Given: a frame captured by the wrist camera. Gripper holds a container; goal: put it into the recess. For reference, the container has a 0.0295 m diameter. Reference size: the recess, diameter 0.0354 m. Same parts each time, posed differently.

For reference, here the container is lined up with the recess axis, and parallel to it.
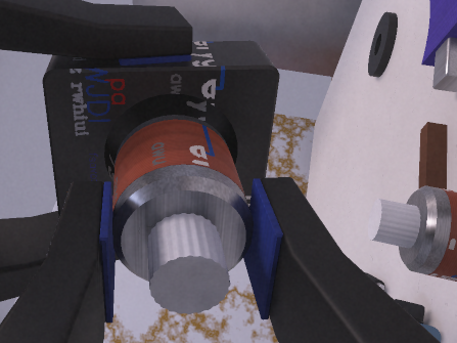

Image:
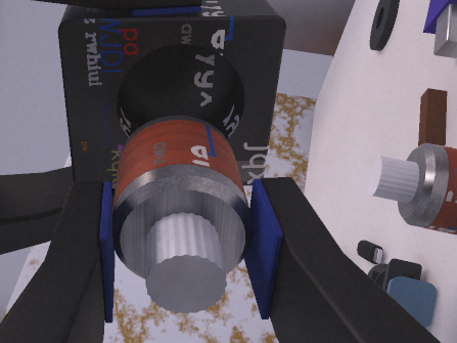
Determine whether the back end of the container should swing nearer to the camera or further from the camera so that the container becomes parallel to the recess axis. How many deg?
Further, 2.7°

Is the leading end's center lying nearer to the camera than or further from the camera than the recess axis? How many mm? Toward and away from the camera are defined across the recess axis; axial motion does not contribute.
Further, 8.4 mm

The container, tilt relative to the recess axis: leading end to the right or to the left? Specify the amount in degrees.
Right, 1.8°
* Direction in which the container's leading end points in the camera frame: [0.03, -0.49, 0.87]

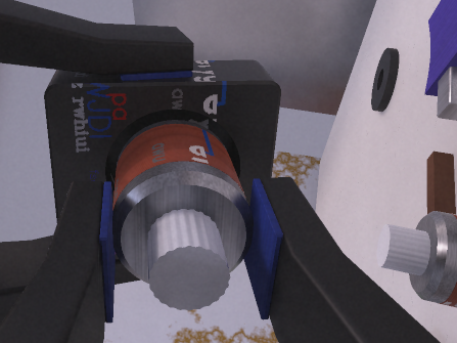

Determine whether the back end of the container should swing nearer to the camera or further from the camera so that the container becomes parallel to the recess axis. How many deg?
Further, 0.1°

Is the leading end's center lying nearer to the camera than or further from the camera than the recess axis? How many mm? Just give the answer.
Nearer, 0.9 mm

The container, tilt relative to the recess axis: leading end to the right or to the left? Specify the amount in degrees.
Left, 0.1°
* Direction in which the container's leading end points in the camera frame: [0.00, -0.42, 0.91]

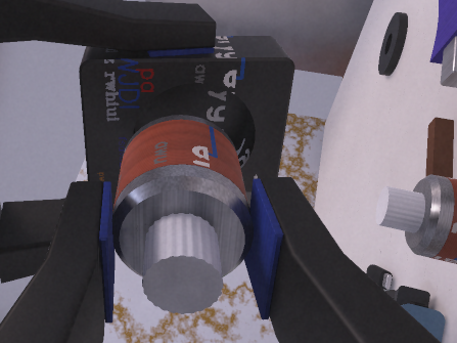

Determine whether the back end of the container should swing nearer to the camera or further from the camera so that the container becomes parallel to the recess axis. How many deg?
Further, 0.6°

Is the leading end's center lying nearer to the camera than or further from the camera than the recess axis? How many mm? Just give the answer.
Nearer, 3.1 mm

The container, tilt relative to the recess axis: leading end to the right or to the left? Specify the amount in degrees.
Right, 3.2°
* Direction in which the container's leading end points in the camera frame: [0.06, -0.50, 0.87]

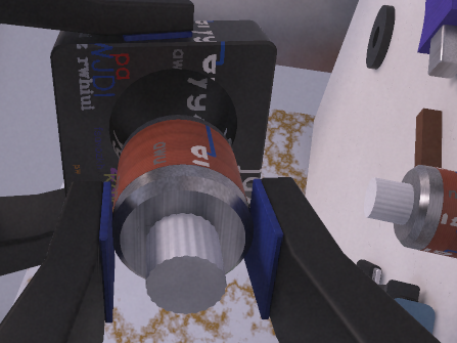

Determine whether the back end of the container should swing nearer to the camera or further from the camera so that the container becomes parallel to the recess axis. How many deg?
Further, 0.4°

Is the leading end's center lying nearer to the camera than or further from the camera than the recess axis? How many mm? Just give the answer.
Further, 3.4 mm

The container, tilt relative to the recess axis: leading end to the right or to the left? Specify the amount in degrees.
Right, 2.2°
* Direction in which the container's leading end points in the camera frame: [0.03, -0.50, 0.87]

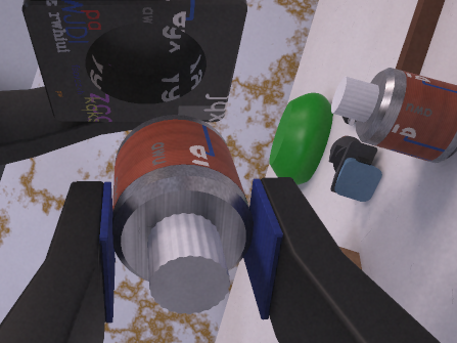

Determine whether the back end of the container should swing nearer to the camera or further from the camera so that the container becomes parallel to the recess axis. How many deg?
Further, 28.0°

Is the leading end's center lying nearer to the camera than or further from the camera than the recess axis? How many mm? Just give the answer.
Further, 0.5 mm

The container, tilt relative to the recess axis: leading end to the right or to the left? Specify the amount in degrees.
Left, 2.9°
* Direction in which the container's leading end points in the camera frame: [-0.01, -0.50, 0.87]

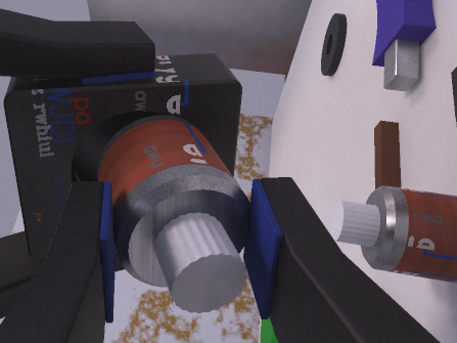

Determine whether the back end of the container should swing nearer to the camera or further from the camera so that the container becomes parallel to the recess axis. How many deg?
Nearer, 1.7°

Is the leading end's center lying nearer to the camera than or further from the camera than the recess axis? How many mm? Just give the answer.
Nearer, 2.5 mm

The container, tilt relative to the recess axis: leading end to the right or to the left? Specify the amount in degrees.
Left, 6.4°
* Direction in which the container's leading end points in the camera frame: [-0.22, -0.49, 0.84]

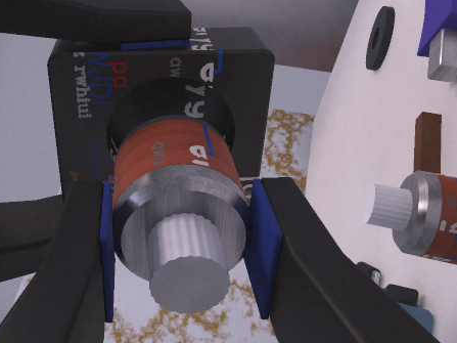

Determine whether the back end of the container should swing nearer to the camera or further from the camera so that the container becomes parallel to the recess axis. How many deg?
Further, 0.2°

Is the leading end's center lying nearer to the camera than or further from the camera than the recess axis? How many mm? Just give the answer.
Further, 1.7 mm

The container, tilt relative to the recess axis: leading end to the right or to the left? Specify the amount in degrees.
0.0°
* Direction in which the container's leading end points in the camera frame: [-0.01, -0.50, 0.87]
